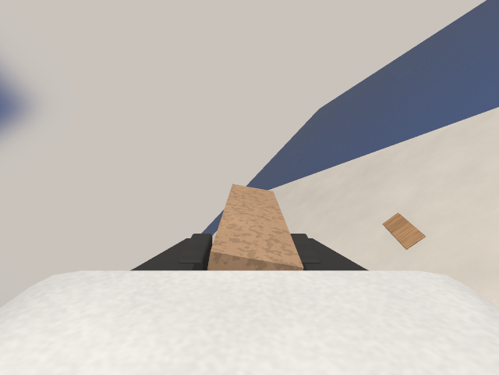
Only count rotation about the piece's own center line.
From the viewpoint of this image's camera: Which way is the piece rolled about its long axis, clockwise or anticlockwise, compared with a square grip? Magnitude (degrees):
clockwise, 10°

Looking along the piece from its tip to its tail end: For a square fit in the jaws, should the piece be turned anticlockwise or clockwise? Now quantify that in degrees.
clockwise, 10°

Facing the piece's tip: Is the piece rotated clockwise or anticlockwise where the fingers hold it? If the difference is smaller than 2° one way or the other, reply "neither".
anticlockwise

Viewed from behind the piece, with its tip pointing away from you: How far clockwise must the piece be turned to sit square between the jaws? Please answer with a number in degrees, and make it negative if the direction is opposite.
-10
